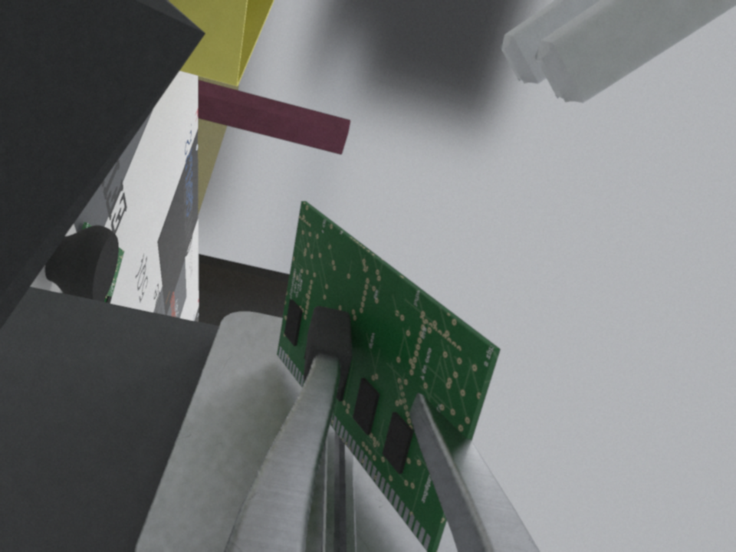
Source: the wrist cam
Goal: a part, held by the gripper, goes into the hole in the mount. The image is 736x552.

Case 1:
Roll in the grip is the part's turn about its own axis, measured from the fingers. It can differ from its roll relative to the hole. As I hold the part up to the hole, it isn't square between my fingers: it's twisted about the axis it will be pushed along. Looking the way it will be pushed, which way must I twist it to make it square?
Clockwise
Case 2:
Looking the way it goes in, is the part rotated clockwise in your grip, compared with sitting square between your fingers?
No
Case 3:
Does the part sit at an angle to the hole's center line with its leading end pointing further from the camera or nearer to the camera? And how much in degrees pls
1° further
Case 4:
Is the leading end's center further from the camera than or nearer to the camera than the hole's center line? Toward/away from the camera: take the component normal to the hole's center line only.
Nearer
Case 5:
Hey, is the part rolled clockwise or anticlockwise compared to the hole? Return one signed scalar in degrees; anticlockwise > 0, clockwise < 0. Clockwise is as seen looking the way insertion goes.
28
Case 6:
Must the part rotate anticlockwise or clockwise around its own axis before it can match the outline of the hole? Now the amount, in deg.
28° clockwise
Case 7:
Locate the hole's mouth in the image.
(339, 431)
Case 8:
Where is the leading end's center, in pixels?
(341, 435)
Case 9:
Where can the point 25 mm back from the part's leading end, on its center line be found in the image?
(359, 352)
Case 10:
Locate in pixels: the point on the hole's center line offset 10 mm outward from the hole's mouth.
(349, 400)
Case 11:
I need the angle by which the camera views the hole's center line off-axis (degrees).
54
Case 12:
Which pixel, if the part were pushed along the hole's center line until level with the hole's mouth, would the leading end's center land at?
(339, 440)
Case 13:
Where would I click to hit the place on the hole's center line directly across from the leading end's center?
(341, 427)
